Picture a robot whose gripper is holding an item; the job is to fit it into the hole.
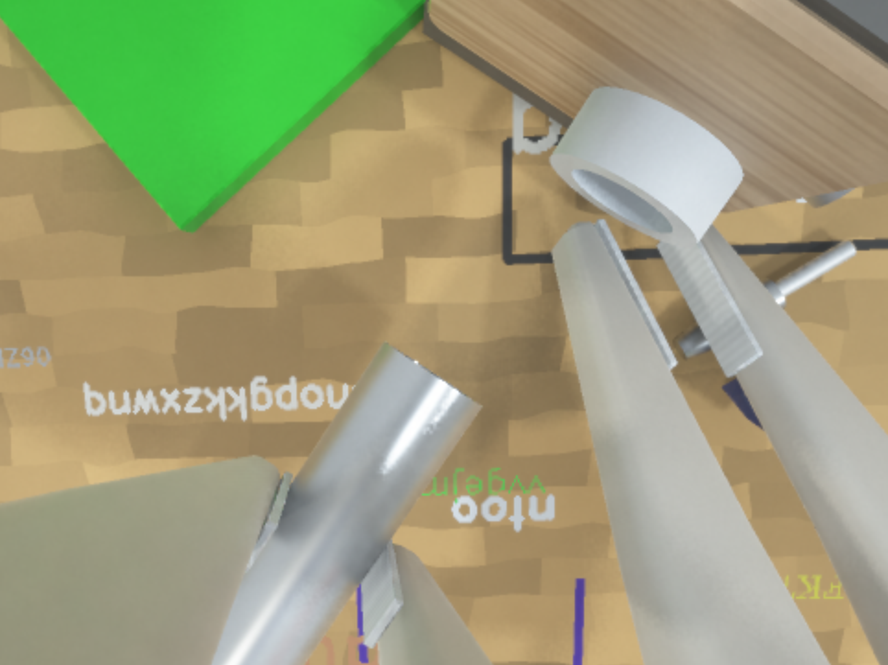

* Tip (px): (433, 373)
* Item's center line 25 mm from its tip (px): (349, 498)
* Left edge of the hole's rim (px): (572, 171)
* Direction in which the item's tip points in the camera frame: [0.54, -0.82, -0.17]
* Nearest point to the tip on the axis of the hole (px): (487, 400)
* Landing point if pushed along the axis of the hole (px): (579, 148)

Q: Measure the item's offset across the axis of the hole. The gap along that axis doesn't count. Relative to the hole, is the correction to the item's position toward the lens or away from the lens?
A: Away from the lens

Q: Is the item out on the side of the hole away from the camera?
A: No

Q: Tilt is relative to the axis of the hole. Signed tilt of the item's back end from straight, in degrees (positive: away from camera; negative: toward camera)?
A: -4°

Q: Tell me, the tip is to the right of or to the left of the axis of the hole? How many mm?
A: 10.3 mm left

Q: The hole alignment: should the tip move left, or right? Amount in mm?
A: 10.3 mm right
